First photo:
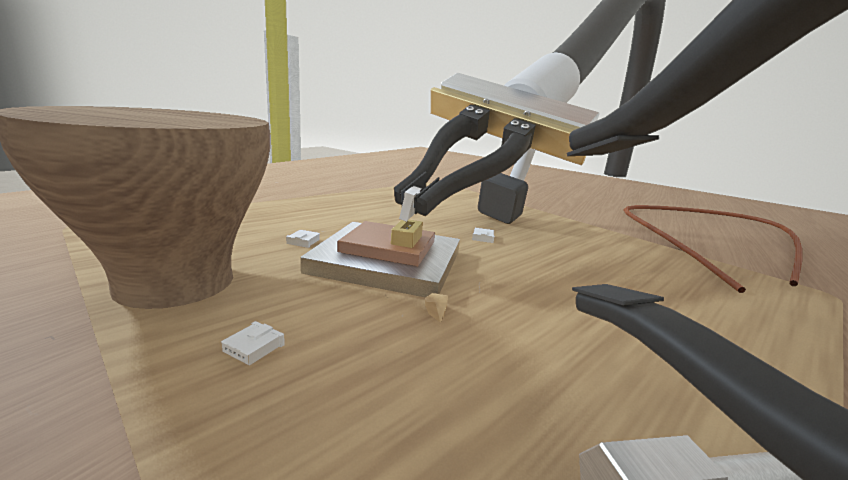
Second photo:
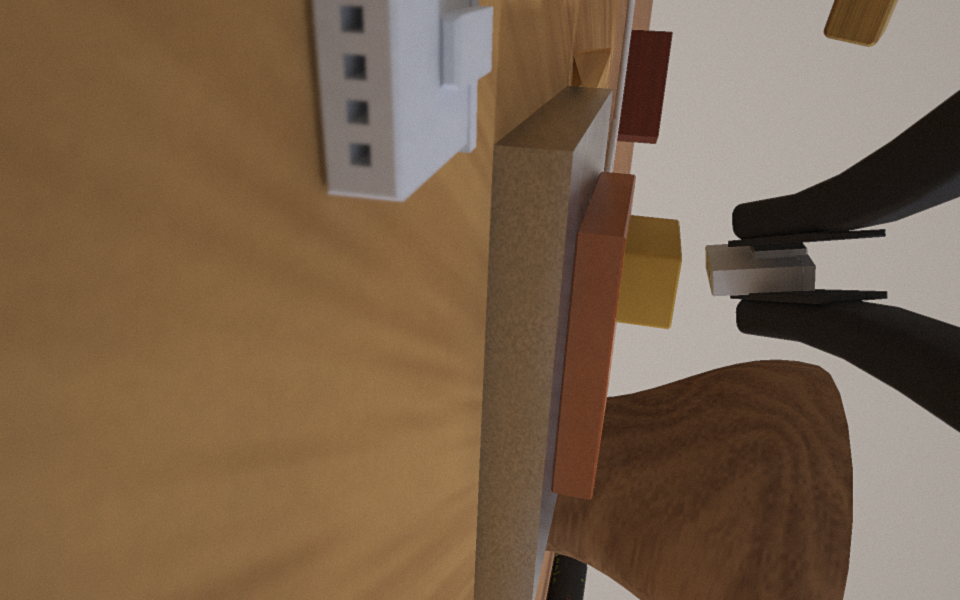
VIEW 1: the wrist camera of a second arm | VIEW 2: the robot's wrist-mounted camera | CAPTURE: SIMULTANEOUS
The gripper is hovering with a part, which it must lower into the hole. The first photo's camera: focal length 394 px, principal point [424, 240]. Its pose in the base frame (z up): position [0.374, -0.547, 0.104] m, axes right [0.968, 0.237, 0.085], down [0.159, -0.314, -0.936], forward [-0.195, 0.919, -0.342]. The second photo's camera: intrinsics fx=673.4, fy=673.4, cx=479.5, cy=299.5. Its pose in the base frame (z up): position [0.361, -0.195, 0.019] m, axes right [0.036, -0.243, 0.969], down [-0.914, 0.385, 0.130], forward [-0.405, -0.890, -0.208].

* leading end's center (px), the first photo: [406, 217]
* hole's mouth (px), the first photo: [407, 225]
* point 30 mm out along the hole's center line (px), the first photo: [411, 177]
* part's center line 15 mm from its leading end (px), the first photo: [412, 194]
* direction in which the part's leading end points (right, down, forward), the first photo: [-0.25, 0.89, 0.39]
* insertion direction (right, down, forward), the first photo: [-0.08, 0.94, 0.34]
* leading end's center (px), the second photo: [708, 269]
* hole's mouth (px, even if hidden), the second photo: [675, 271]
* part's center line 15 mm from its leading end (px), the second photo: [791, 265]
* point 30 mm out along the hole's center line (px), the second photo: [844, 291]
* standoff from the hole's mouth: 6 mm
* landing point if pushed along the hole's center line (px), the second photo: [674, 265]
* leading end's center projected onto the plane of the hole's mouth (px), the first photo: [405, 226]

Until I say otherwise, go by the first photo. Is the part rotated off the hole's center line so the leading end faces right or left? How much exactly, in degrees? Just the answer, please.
left, 9.7 degrees

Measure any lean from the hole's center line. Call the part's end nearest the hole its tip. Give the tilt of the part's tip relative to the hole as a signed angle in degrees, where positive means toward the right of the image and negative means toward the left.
-9.7°

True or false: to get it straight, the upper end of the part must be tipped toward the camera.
False

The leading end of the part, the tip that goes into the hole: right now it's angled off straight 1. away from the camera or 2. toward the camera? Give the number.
1

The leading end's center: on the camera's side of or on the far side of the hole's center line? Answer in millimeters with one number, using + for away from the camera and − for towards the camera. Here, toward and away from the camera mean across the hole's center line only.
-4

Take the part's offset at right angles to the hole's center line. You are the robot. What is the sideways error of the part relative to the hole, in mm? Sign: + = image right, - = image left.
-1 mm

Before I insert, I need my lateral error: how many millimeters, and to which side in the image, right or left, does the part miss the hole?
1 mm, left

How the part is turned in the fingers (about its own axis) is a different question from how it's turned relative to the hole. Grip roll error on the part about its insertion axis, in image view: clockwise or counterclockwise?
counterclockwise

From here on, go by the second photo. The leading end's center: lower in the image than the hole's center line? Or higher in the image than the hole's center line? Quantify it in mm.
higher, 1 mm

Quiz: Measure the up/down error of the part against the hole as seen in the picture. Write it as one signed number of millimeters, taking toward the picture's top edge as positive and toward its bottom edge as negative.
+1 mm
